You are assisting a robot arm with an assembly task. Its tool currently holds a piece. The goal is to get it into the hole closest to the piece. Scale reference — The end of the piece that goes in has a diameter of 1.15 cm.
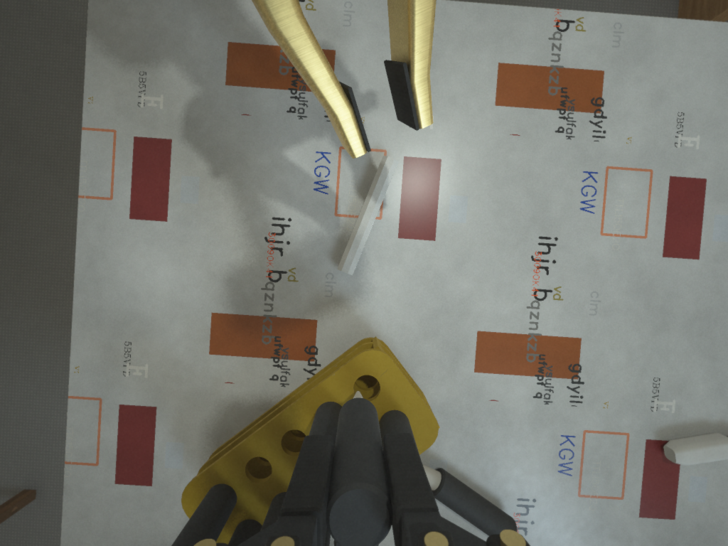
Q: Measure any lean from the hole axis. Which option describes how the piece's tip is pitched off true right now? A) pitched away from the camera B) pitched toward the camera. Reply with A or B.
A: A

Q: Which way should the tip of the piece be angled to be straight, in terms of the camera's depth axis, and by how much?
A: Toward the camera, 2.6°

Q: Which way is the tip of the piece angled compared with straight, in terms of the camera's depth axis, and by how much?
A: Away from the camera, 2.6°

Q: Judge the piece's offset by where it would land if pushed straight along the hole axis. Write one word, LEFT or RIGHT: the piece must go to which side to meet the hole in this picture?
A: RIGHT

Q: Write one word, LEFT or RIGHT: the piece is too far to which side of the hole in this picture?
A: LEFT

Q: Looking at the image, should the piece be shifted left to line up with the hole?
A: No

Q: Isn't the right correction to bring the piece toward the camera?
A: No

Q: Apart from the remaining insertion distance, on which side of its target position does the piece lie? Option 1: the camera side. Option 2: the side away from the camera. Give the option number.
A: 1
